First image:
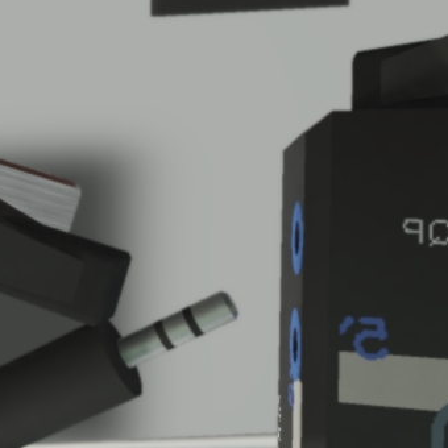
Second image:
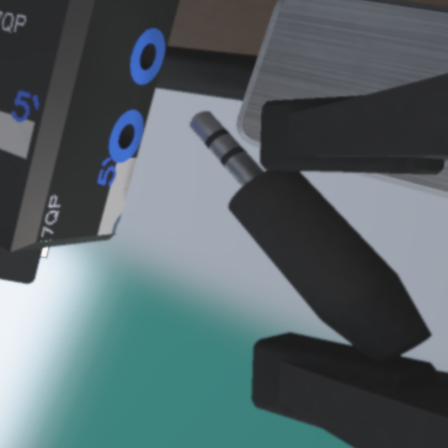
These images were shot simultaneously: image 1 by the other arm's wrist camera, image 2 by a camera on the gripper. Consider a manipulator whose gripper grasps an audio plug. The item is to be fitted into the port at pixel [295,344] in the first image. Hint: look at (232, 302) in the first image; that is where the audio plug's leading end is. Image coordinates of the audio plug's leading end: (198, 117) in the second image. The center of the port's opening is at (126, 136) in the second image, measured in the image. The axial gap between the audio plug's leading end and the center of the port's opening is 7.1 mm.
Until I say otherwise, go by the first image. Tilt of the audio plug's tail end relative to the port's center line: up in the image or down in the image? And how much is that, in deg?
Down, 29°
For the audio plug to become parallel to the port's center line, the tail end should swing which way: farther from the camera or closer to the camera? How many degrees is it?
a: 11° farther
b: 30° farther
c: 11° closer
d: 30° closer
c
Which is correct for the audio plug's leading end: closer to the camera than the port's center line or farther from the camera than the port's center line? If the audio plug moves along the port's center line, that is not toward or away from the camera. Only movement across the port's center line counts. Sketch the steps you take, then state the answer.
The first image: leading end at (232, 302), port at (295, 344)
The second image: leading end at (198, 117), port at (126, 136)
Let g be the gap along the axis, d the offset away from the first image's camera, and s the offset downward in the first image
s ≈ -4.2 mm
In the first image it looks 6.2 mm out along the axis: 0.99 g + 0.13 d = 6.2
In the second image it looks 8.6 mm out along the axis: 0.85 g - 0.51 d + 0.14 s = 8.6
Solving: g = 7.1 mm, d = -6.2 mm
Final answer: Closer
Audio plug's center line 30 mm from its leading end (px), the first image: (6, 409)
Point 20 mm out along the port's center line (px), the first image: (116, 331)
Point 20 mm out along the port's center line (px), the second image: (258, 176)
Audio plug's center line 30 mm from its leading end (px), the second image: (349, 287)
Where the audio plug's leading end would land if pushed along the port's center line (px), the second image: (155, 106)
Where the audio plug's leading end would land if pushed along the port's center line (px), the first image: (303, 307)
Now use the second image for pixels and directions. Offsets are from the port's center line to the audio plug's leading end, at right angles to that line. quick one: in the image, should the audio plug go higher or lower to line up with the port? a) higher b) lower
b
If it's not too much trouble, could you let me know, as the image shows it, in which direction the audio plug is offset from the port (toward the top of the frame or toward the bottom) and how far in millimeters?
Toward the top of the frame, 5.6 mm
